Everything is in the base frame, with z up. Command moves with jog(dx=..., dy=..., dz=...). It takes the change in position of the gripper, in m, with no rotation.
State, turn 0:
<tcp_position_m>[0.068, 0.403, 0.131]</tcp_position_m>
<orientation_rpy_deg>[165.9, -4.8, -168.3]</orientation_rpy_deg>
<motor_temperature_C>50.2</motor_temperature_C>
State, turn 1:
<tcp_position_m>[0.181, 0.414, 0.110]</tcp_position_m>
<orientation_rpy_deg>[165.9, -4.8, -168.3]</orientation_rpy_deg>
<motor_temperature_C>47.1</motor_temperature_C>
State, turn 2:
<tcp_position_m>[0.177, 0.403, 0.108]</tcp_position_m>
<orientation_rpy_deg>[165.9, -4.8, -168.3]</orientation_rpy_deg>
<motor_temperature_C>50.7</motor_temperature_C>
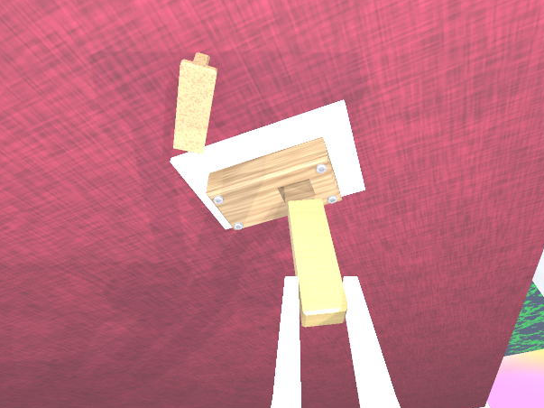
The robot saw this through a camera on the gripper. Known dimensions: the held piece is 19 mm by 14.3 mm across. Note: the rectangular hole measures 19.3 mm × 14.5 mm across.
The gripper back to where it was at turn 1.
jog(dx=0.004, dy=0.011, dz=0.002)
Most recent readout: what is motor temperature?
50.7 C
